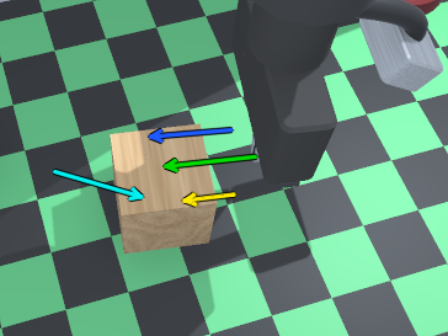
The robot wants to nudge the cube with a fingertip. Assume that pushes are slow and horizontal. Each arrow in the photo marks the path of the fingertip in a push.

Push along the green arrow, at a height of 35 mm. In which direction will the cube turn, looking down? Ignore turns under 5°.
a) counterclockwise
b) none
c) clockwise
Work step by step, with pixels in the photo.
The push goes from [255, 156] to [166, 166].
In the photo, it goes mostly left.
The center of mass is at [161, 190].
The push's line passes above the center of mass.
Pushing left, above the center of mass, turns it counterclockwise.
Answer: a
